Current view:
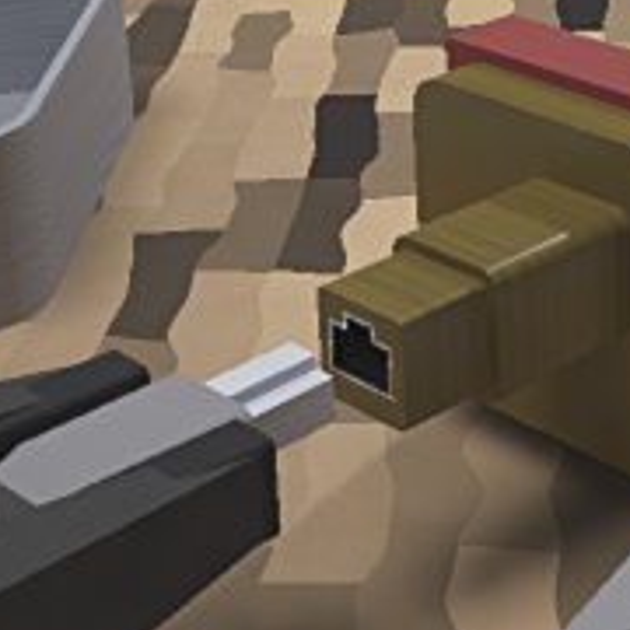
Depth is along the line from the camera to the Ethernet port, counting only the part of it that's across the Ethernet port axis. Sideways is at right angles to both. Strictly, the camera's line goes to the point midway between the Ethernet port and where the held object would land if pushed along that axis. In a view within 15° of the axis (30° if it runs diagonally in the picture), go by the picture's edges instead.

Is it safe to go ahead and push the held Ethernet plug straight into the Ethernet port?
Yes. It's lined up and straight, so push it straight in.
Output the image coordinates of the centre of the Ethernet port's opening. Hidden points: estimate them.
(360, 358)
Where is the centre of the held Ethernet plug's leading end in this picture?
(306, 384)
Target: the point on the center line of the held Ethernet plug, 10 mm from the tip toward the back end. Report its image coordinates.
(248, 412)
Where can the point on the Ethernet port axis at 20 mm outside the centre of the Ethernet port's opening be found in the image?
(245, 413)
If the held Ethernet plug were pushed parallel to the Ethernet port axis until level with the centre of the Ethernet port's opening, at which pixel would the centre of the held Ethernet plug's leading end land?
(360, 358)
